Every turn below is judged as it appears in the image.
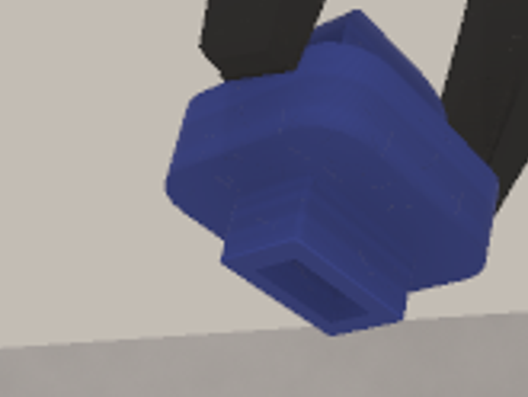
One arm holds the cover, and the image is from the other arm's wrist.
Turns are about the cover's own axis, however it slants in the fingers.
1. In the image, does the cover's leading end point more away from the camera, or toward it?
Toward
